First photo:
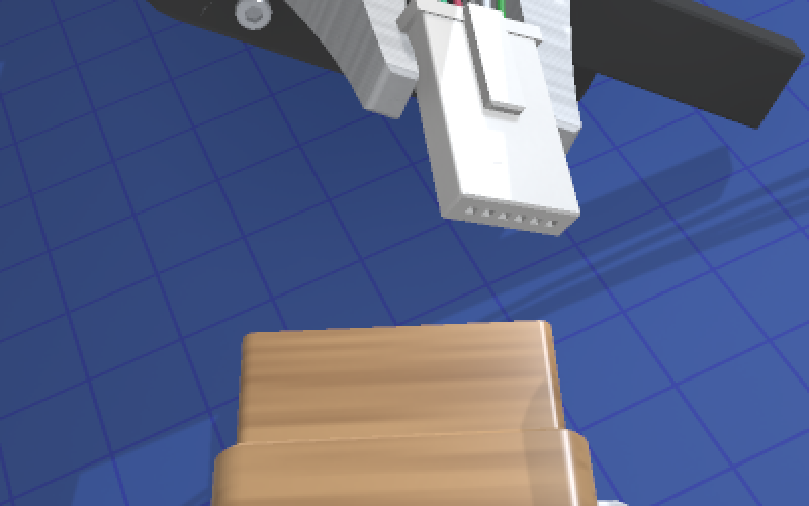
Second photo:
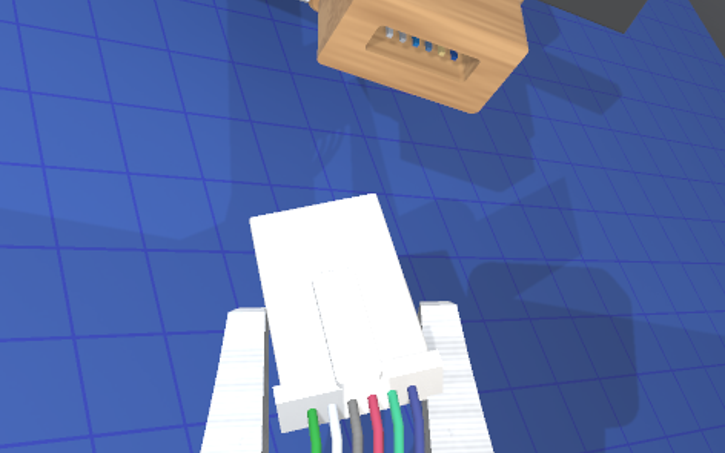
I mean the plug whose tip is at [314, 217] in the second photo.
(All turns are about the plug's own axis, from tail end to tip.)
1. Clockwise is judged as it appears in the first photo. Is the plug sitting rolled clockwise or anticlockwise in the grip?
Clockwise

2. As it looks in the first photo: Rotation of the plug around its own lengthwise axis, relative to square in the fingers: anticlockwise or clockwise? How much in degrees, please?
Clockwise, 3 degrees

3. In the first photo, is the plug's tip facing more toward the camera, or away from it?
Toward

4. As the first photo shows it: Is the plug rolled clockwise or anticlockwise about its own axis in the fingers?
Clockwise

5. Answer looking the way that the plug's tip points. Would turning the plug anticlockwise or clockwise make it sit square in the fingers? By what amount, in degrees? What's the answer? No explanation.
Clockwise, 3 degrees
